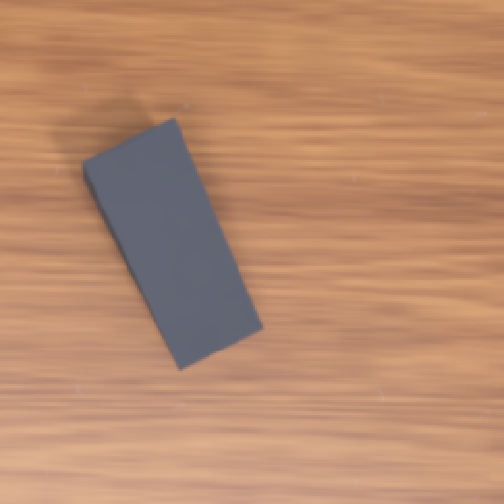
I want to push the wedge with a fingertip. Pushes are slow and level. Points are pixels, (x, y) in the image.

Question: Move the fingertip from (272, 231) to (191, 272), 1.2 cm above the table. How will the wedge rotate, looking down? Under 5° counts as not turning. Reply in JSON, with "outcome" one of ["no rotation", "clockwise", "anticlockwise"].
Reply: {"outcome": "clockwise"}
